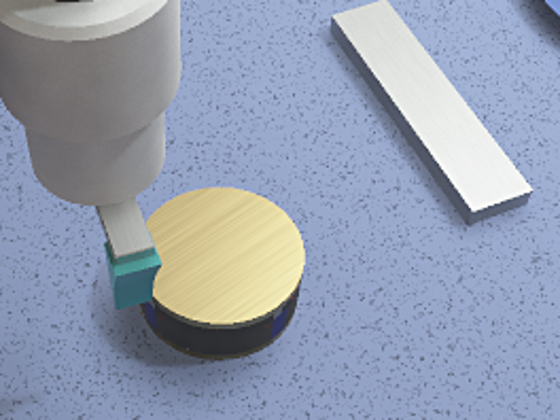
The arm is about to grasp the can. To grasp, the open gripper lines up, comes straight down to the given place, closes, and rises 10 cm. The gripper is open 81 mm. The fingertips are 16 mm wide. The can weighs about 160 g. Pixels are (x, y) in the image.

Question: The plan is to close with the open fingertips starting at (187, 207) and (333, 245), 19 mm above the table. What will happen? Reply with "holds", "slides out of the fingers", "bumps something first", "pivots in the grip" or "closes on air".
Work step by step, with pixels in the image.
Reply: Way in: a finger hits the can at (179, 196).
Answer: bumps something first
